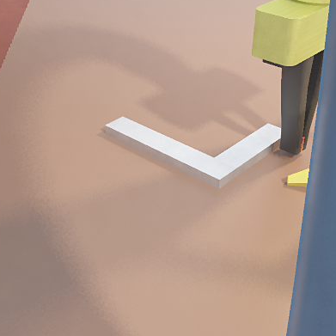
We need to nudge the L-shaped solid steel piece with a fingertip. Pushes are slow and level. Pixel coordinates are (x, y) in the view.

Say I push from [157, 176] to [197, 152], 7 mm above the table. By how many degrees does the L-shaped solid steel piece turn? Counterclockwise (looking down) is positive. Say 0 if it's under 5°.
0
